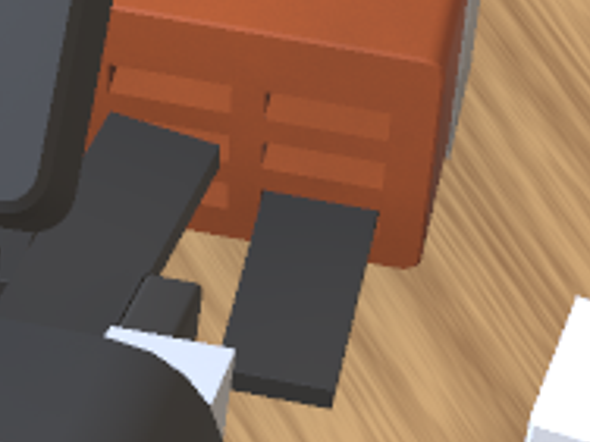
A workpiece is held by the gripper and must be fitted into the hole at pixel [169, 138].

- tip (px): (165, 139)
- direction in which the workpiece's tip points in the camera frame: [0.40, -0.72, 0.56]
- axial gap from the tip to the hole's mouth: 6 mm
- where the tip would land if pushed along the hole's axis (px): (173, 112)
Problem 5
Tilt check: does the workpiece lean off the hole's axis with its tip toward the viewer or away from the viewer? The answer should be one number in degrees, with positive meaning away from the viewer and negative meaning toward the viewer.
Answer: +1
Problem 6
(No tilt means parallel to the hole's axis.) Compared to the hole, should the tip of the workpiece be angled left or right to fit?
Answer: Left.
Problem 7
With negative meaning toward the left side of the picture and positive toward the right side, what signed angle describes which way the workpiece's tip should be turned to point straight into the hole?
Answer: -10°
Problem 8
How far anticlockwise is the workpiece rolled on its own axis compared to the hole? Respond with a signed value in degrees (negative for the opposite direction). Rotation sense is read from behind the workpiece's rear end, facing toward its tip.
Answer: 0
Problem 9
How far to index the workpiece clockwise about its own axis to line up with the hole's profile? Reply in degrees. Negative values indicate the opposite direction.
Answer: 0
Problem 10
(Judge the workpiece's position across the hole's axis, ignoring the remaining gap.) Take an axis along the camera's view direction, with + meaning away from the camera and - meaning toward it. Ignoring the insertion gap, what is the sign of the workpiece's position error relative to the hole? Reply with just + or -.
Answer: -
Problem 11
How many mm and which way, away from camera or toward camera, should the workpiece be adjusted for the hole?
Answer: 7 mm away from the camera.
